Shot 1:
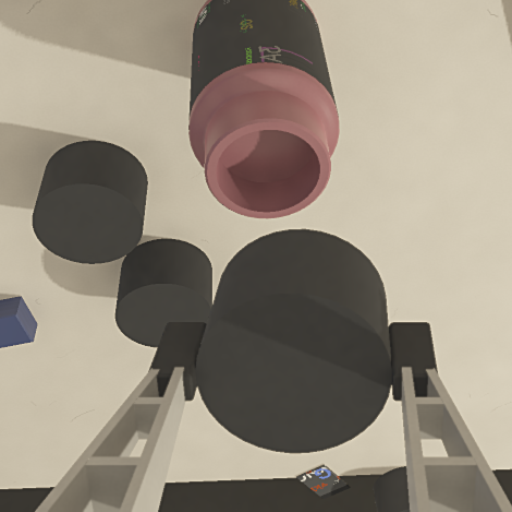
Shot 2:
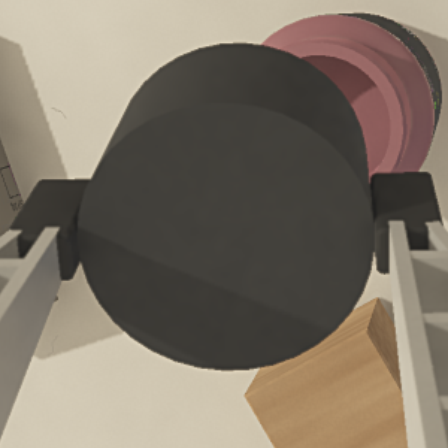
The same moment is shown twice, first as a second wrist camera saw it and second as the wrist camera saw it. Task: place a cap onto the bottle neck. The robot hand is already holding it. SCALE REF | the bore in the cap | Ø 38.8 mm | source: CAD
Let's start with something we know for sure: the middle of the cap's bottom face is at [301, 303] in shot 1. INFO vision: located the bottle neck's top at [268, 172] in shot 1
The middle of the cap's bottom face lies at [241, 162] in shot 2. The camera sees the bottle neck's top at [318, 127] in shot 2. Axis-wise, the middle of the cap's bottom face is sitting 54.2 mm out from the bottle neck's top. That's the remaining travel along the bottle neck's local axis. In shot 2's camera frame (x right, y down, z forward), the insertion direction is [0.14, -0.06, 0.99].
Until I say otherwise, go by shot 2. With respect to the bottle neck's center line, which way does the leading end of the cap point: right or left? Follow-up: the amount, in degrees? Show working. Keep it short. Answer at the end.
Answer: Leading end at [241, 162]
20 mm back along its center line: [231, 215]
If it were straight, that would be at [212, 182]
The difference has a component of 17.7 px right
At about 6.52 px/mm, that's 17.7 / 6.52 = 2.7 mm
Its tail end leans asin(2.7 / 20) = 8° that way, so its leading end points left
Answer: 8° left
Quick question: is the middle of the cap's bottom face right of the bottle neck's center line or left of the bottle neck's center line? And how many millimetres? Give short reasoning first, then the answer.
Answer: Leading end at [241, 162], bottle neck at [318, 127]
Gap along the axis ≈ 54.2 mm
Pushed straight on, it lands at [294, 126]
Its miss has a component of 24.0 px left
Scale that way ≈ 4.53 px/mm
Offset = 24.0 / 4.53 = 5.3 mm
Answer: 5.3 mm left
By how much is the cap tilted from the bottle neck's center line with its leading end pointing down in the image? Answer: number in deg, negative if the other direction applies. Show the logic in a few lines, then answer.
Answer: Leading end at [241, 162]
20 mm back along its center line: [231, 215]
If it were straight, that would be at [212, 182]
The difference has a component of 33.5 px down in the image
At about 6.61 px/mm, that's 33.5 / 6.61 = 5.1 mm
Its tail end leans asin(5.1 / 20) = 15° that way, so its leading end points up in the image
Answer: -15
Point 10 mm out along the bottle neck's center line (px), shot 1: [270, 193]
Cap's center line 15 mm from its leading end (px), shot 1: [297, 339]
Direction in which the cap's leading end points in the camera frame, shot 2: [0.00, -0.31, 0.95]
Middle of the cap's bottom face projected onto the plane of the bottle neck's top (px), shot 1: [286, 171]
